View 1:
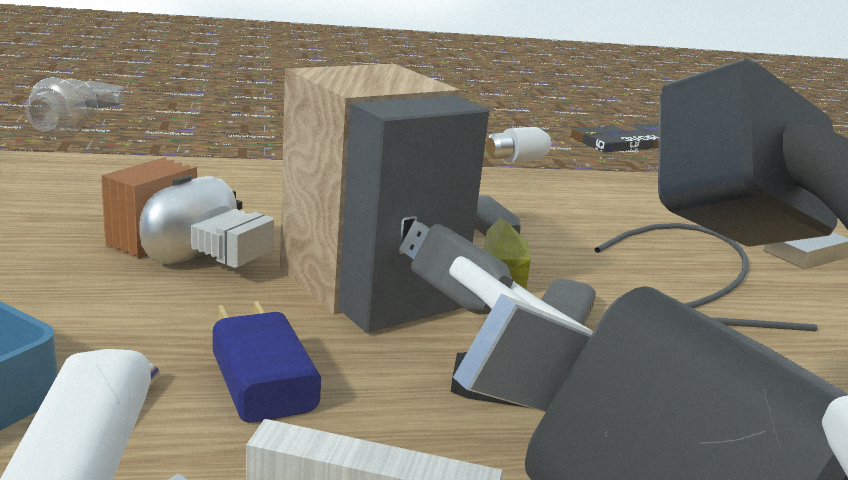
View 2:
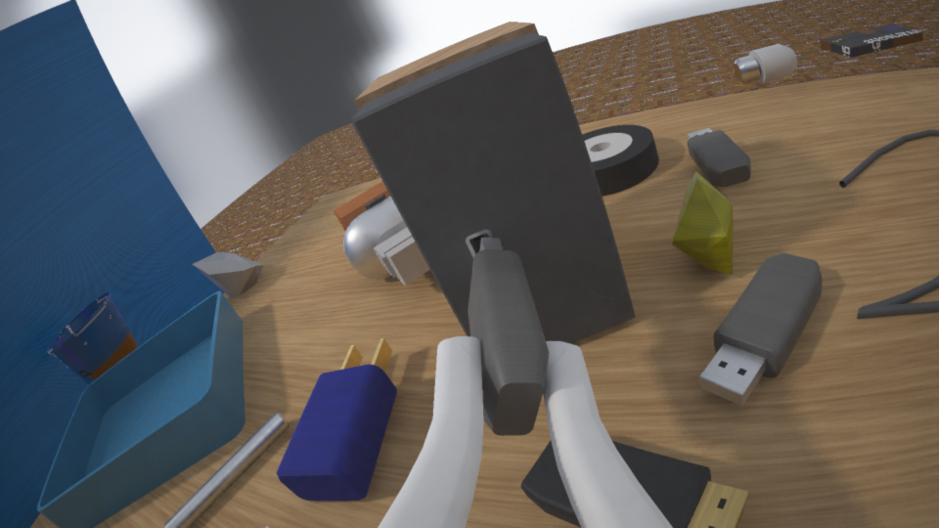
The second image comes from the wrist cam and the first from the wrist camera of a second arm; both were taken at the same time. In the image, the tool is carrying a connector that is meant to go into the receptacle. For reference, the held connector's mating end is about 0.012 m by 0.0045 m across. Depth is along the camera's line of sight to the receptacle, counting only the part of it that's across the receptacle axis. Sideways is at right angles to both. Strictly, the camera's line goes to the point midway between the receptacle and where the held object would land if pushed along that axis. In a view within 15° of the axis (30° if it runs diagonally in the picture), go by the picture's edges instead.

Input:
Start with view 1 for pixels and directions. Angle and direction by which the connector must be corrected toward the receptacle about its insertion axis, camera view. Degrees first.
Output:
28° counterclockwise
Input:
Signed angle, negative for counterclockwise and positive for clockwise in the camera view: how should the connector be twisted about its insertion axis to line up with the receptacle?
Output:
-28°
